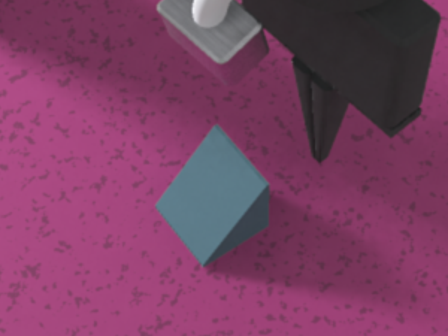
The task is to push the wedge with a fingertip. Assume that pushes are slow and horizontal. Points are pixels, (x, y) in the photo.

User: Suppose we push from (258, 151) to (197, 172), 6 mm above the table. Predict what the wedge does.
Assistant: It slides, and turns counterclockwise by about 35° (seen from above).
